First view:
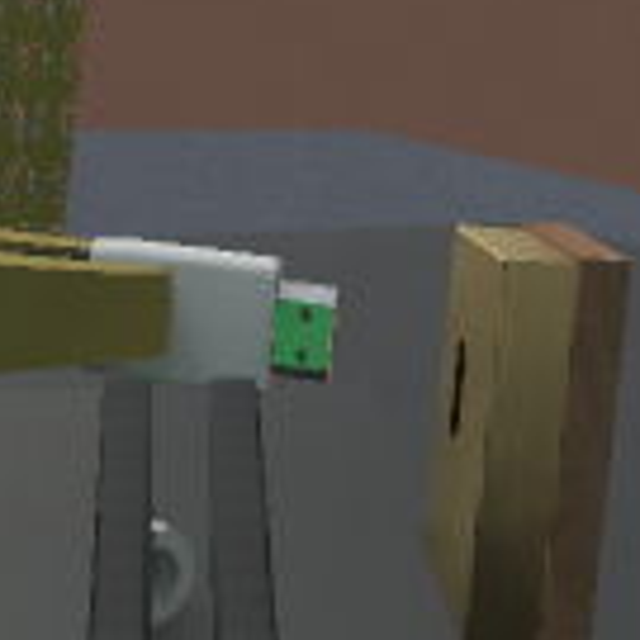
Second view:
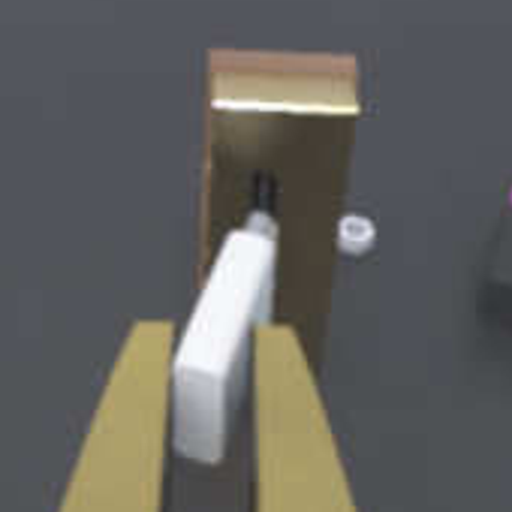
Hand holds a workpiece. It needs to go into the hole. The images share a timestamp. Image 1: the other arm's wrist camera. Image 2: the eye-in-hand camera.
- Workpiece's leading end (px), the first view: (333, 336)
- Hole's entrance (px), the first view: (458, 390)
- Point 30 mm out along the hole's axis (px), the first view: (263, 376)
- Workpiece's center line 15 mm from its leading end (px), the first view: (235, 322)
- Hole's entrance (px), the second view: (263, 200)
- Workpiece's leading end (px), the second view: (263, 243)
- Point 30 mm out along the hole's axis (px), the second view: (269, 313)
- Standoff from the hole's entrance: 20 mm
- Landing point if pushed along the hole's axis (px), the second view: (260, 174)
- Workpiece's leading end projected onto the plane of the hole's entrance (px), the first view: (461, 345)
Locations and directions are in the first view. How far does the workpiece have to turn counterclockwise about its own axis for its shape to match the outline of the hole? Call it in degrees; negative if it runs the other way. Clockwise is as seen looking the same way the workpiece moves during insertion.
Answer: -1
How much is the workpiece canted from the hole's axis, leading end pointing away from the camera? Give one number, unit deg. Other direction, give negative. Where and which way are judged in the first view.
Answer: -16
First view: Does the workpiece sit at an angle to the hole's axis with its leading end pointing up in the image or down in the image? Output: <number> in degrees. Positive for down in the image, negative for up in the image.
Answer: 3
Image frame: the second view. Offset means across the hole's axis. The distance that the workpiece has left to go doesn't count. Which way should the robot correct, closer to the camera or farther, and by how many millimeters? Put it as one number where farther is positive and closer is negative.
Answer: +7 mm
